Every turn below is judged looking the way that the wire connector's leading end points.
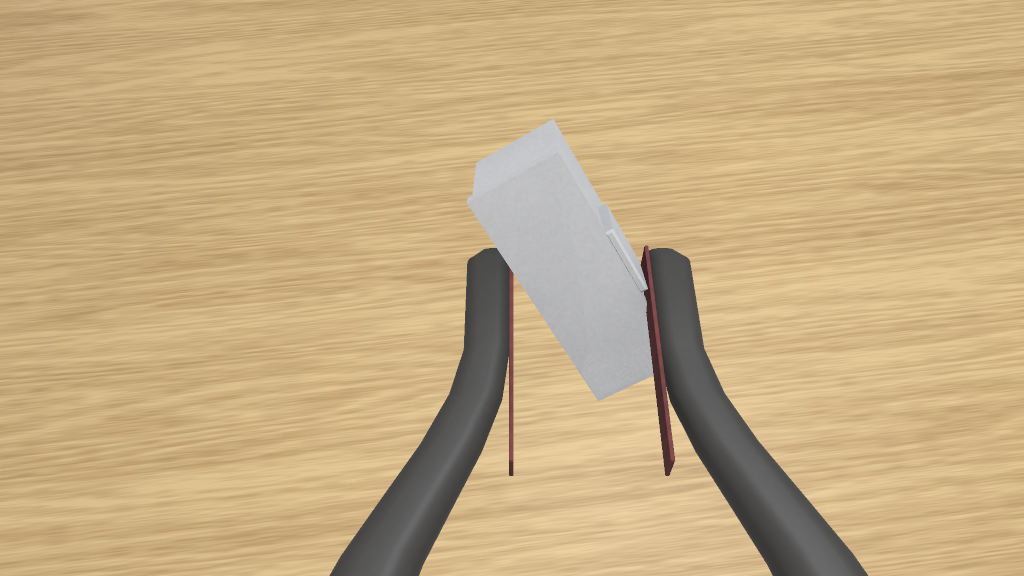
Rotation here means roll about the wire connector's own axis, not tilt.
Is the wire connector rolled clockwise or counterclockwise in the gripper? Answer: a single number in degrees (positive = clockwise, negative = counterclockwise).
-31
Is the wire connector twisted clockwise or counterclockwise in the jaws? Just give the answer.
counterclockwise
